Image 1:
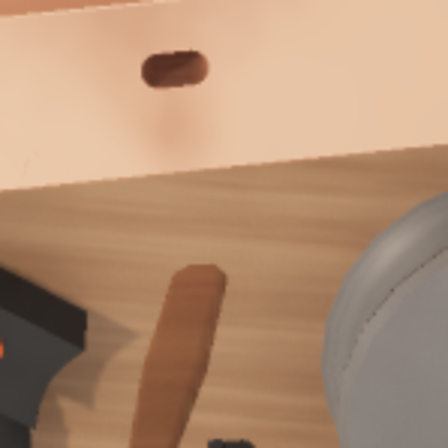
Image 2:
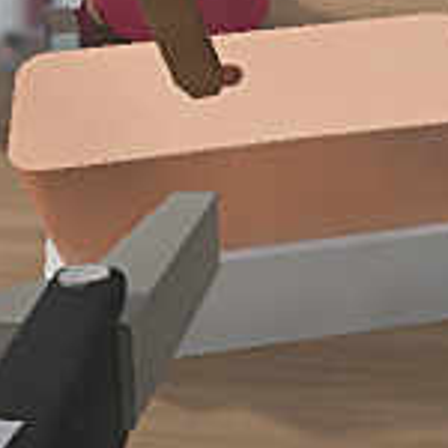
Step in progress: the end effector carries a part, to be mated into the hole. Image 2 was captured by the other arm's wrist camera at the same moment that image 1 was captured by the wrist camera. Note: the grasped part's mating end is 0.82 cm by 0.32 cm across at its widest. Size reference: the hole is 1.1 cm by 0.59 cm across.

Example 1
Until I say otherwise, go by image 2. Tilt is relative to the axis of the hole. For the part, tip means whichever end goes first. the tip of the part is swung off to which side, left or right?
right

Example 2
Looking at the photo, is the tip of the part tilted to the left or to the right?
To the right.

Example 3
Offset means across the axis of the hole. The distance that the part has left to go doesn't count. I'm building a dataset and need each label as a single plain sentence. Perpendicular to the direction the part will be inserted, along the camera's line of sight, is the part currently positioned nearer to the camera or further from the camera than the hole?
It is positioned nearer to the camera.

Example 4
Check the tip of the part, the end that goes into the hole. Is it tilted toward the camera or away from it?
Toward the camera

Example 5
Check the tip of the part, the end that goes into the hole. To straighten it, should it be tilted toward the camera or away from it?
Away from it
